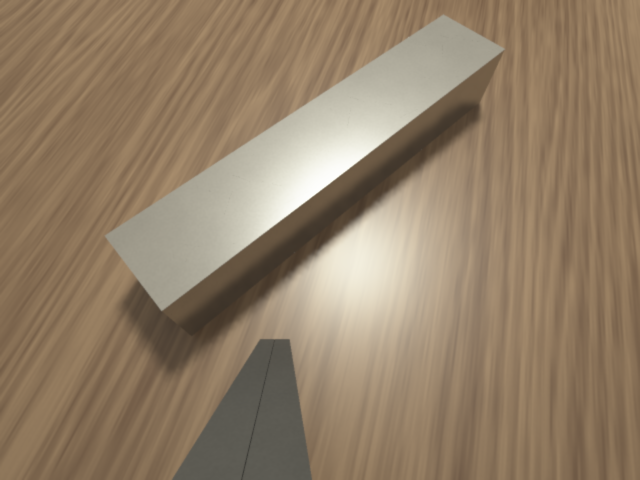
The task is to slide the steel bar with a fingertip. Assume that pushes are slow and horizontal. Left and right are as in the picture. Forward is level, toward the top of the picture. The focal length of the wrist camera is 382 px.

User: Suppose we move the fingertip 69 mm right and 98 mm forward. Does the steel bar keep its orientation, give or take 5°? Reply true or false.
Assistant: true

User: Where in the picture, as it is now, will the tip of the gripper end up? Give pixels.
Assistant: [440, 126]

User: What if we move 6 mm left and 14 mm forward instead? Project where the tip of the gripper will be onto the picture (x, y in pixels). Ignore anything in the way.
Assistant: [261, 307]

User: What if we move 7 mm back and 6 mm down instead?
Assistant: [276, 371]

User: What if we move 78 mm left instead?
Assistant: [40, 347]

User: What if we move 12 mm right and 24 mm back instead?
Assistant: [310, 426]
